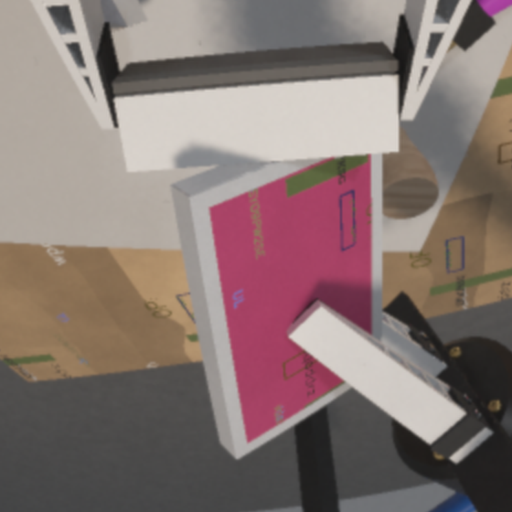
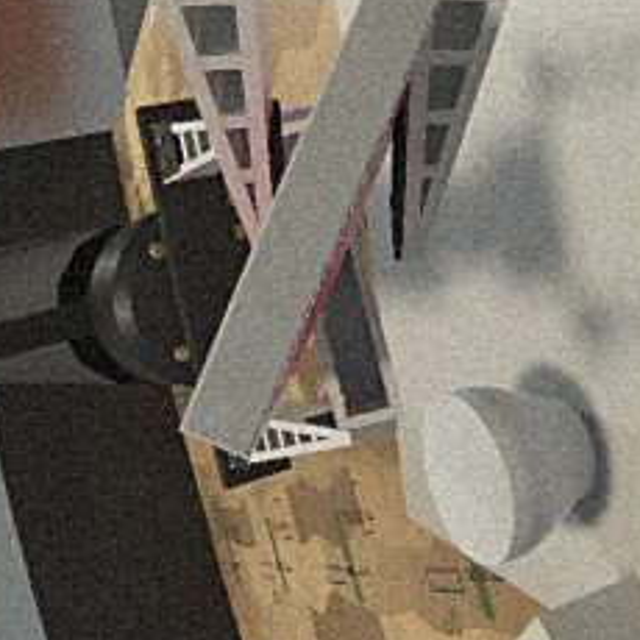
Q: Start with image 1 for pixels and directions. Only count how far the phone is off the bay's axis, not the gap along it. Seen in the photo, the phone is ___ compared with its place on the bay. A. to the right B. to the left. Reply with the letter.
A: A
